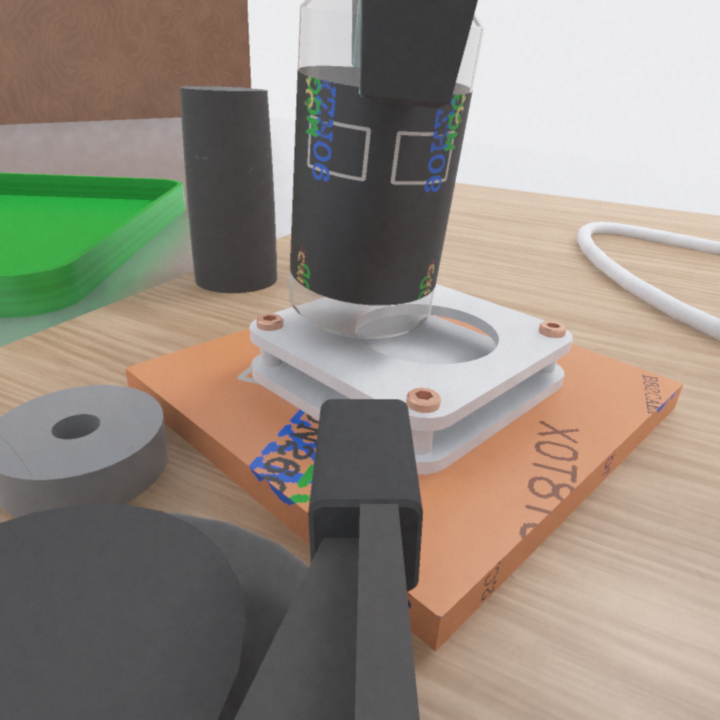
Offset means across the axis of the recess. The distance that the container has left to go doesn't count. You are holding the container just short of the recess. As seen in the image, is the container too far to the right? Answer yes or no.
No

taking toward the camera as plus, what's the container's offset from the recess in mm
+1.5 mm

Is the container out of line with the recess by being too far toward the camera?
Yes

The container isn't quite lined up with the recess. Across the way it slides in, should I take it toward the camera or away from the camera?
away

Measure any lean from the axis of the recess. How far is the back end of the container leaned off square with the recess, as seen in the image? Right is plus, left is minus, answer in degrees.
4.0°

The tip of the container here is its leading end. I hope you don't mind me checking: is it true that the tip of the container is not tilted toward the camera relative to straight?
Yes
